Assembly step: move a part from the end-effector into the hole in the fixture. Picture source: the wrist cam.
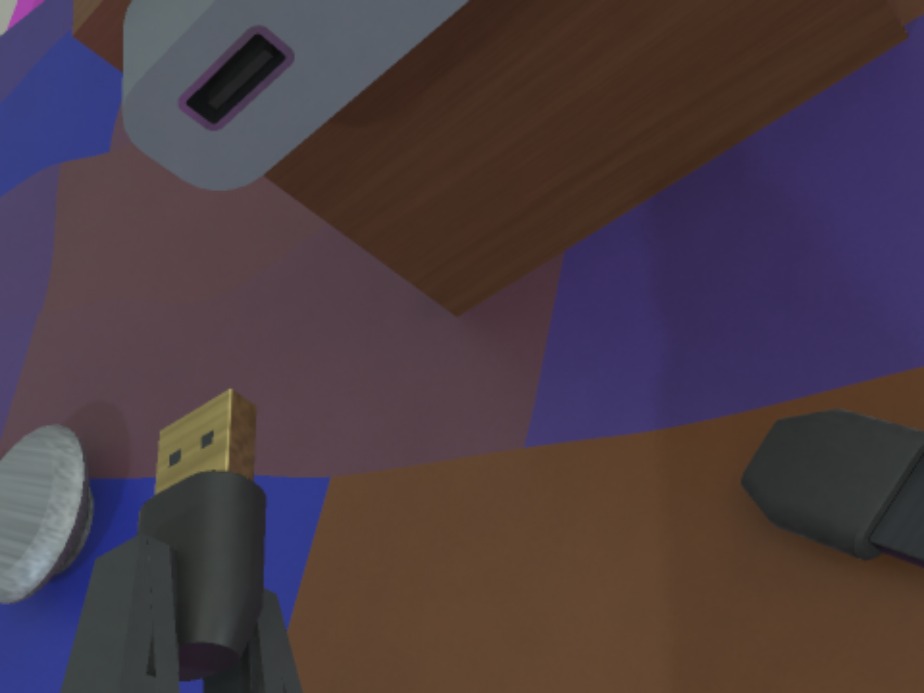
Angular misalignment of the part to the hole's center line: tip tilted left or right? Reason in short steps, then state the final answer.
Tip at [207, 417]
30 mm back along its center line: [192, 647]
If it were straight, that would be at [213, 651]
The difference has a component of 20.9 px left
At about 9.47 px/mm, that's 20.9 / 9.47 = 2.2 mm
Its tail end leans asin(2.2 / 30) = 4° that way, so its tip points right
Final answer: Right

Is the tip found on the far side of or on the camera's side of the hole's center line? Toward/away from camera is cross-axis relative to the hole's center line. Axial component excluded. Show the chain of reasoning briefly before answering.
Tip at [207, 417], hole at [234, 80]
Gap along the axis ≈ 37.2 mm
Pushed straight in, it lands at [201, 184]
Its miss has a component of 101.2 px away from the camera
Scale that way ≈ 6.58 px/mm
Offset = 101.2 / 6.58 = 15.4 mm
Final answer: Far side

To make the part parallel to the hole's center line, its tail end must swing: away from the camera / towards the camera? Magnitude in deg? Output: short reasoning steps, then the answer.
If it were straight, the part would be seen about 54° from end-on
It's seen about 53° from end-on
Its tail end leans 54 - 53 = 1° towards the camera, so its tip points away from the camera
Final answer: Away, 1°

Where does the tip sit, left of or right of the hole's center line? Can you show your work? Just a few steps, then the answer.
Tip at [207, 417], hole at [234, 80]
Gap along the axis ≈ 37.2 mm
Pushed straight in, it lands at [201, 184]
Its miss has a component of 37.5 px left
Scale that way ≈ 8.0 px/mm
Offset = 37.5 / 8.0 = 4.7 mm
Final answer: Left
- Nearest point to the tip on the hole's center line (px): [246, 328]
